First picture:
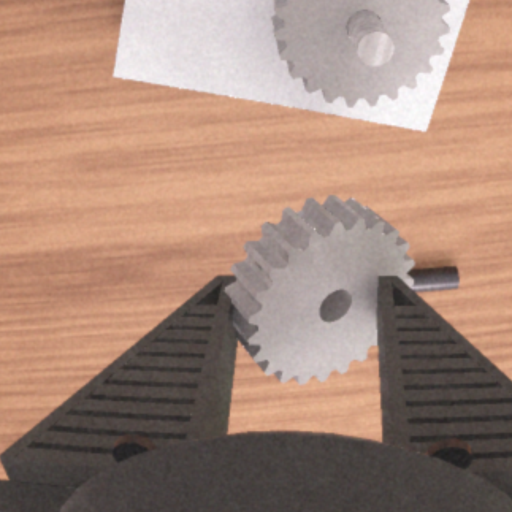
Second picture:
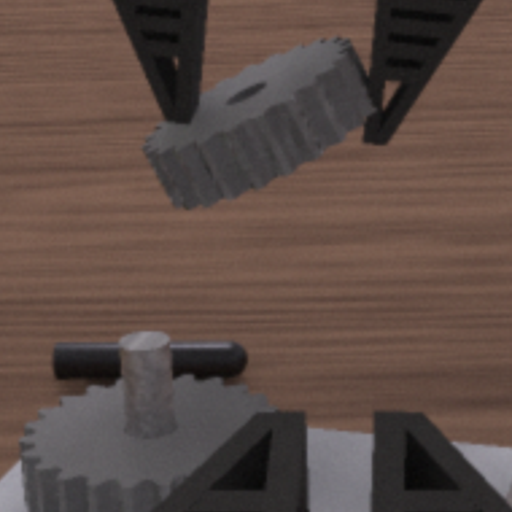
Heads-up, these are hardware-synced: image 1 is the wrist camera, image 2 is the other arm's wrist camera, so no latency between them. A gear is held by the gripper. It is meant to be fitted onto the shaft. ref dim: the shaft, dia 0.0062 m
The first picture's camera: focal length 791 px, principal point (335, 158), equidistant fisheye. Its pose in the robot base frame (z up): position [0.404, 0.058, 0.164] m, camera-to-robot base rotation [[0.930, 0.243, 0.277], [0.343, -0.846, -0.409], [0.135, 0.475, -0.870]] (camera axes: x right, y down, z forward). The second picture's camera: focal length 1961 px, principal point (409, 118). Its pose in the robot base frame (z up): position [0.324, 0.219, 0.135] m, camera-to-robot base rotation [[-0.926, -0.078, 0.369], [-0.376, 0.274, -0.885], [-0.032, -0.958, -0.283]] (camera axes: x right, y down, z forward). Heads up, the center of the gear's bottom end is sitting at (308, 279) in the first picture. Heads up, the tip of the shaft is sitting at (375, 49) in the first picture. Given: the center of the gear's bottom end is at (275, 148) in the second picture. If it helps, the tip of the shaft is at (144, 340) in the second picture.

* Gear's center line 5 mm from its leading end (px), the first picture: (323, 293)
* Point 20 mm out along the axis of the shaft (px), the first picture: (400, 96)
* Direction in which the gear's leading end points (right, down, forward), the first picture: [-0.53, -0.39, 0.75]
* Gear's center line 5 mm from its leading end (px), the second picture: (259, 118)
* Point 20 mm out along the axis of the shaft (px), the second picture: (133, 189)
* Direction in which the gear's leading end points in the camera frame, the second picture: [0.44, 0.86, 0.26]
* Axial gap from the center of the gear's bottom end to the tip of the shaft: 13.2 mm
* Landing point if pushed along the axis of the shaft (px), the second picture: (280, 237)
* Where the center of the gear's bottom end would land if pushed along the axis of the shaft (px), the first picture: (301, 237)
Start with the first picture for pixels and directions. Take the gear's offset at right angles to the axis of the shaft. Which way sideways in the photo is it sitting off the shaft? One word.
left
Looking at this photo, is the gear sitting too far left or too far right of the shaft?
It's sitting too far left.
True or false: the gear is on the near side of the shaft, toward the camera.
False
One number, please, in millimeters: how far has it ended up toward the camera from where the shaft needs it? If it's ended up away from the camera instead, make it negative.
-32.6 mm
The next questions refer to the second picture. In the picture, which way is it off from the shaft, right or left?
right
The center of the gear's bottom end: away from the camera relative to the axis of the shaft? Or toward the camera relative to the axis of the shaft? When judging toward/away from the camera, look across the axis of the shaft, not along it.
Away
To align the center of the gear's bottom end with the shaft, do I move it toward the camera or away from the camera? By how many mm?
Toward, 34.7 mm
